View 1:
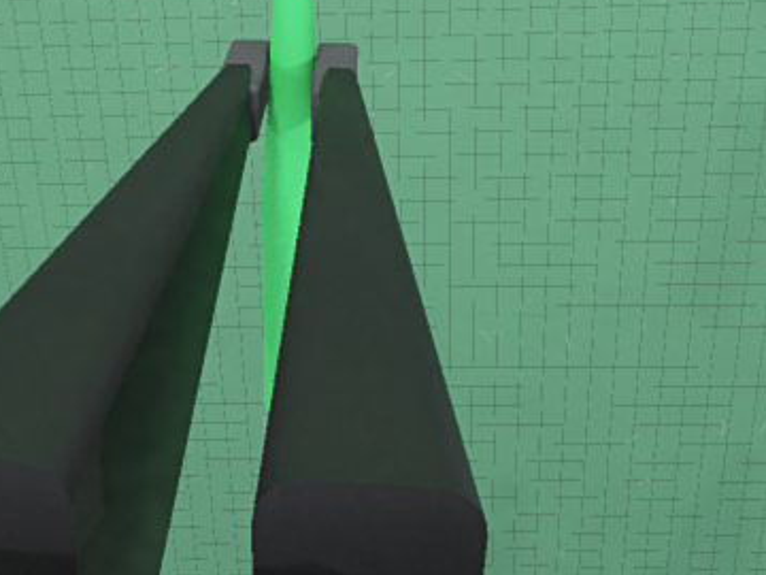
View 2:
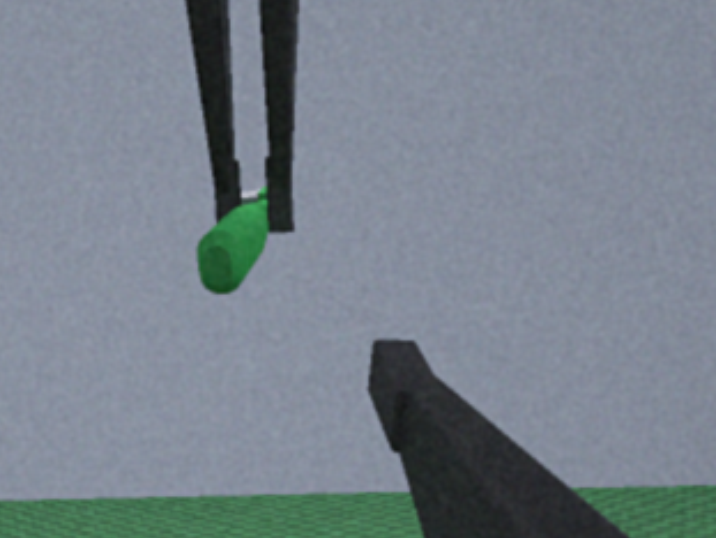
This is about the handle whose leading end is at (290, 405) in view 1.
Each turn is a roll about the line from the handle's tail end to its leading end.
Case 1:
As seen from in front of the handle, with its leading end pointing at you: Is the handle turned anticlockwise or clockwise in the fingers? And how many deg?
2° anticlockwise
